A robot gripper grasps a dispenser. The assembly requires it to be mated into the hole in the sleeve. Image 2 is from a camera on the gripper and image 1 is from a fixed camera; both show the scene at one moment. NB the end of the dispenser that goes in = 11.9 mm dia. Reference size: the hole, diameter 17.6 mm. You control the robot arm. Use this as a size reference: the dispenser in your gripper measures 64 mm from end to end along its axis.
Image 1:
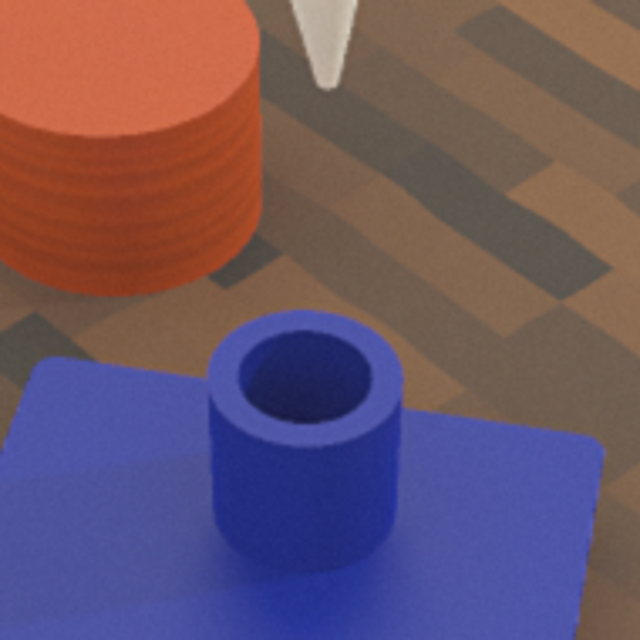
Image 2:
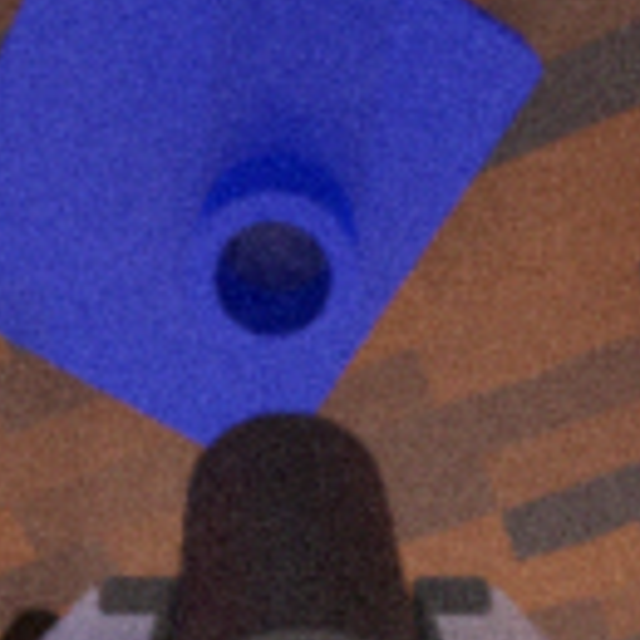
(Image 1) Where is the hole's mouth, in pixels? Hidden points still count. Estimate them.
(305, 376)
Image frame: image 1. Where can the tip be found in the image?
(327, 82)
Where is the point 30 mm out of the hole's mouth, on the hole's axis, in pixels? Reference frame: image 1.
(306, 189)
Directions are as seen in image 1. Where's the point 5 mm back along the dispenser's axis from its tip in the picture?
(326, 44)
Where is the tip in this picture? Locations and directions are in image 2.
(280, 423)
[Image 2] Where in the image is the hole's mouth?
(272, 280)
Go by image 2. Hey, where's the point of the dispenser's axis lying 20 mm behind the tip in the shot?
(285, 498)
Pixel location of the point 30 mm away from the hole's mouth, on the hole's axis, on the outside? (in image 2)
(265, 357)
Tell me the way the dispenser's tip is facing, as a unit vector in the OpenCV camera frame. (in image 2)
[-0.04, -0.51, 0.86]
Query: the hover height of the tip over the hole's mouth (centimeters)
4.26
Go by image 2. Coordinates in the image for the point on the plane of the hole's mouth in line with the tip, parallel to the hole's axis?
(288, 302)
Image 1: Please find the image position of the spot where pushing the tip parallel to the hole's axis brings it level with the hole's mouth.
(323, 359)
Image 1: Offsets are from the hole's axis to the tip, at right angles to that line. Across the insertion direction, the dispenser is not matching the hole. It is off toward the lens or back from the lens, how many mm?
Back from the lens, 3.3 mm.
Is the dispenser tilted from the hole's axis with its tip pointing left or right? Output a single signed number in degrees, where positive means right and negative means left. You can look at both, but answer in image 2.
-3
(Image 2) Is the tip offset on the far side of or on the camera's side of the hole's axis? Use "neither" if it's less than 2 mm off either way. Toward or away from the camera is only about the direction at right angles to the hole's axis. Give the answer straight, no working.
far side
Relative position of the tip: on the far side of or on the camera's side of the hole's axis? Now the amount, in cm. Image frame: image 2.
0.32 cm to the far side
